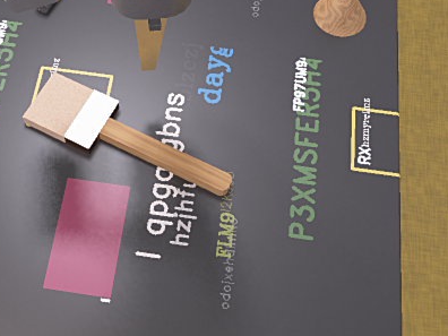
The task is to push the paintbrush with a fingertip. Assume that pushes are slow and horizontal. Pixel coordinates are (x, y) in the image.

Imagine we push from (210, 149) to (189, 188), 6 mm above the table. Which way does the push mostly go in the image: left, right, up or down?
down

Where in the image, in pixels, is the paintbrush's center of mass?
(107, 129)

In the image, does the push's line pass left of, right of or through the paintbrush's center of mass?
Right of it

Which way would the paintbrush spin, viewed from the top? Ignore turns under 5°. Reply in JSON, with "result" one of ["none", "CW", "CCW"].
{"result": "CW"}
